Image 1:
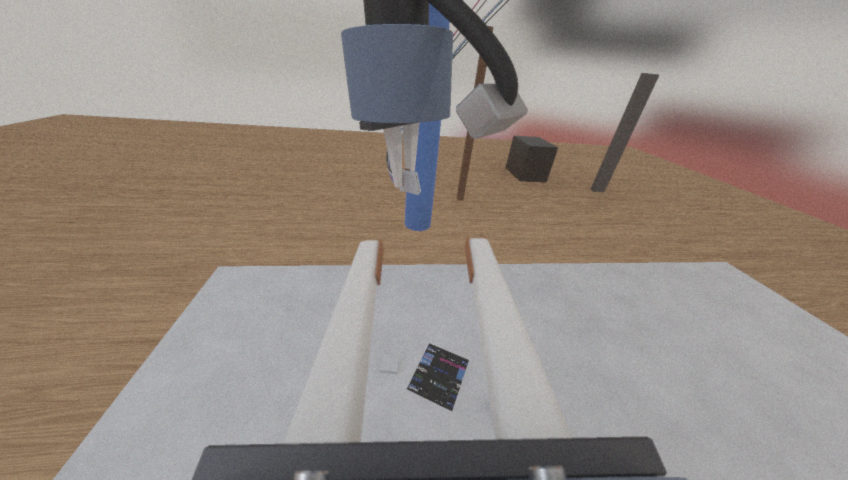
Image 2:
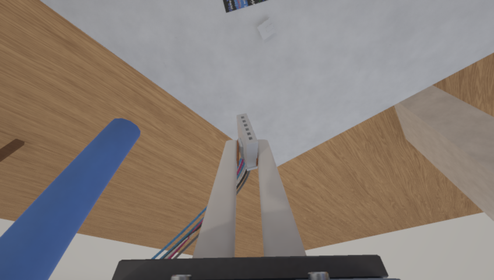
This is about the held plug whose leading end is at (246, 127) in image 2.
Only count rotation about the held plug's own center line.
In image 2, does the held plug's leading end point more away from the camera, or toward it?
Toward
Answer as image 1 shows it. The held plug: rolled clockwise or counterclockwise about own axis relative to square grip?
Counterclockwise
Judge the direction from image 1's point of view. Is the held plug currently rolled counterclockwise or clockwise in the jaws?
Counterclockwise
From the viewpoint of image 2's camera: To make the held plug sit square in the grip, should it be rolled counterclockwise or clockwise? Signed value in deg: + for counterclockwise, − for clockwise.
-14
